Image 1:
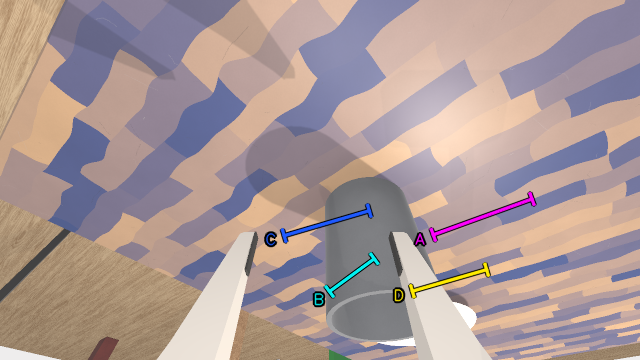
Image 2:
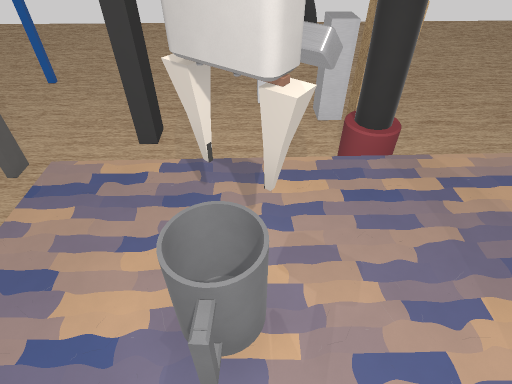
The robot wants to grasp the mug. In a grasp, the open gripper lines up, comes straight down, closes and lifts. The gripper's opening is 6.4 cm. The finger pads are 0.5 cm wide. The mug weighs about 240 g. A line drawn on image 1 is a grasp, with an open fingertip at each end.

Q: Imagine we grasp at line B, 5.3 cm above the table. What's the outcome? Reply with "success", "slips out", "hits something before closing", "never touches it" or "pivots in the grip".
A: success

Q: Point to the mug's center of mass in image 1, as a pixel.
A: (375, 250)
